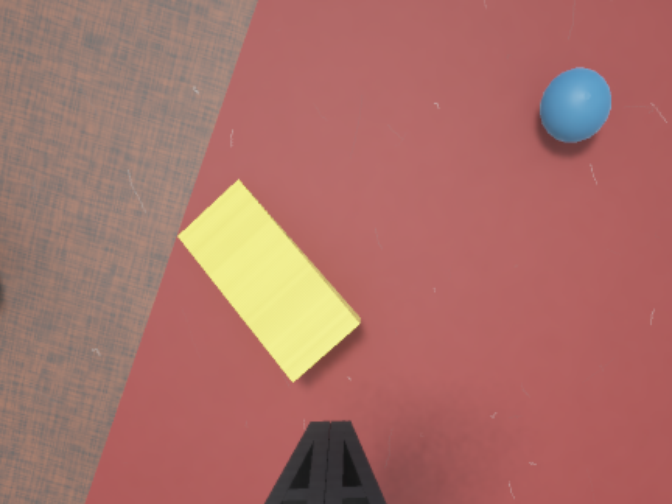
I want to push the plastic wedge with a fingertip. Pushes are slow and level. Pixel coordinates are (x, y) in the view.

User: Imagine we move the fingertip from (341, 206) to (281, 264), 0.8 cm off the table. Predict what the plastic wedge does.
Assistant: It slides, and turns counterclockwise by about 25° (seen from above).
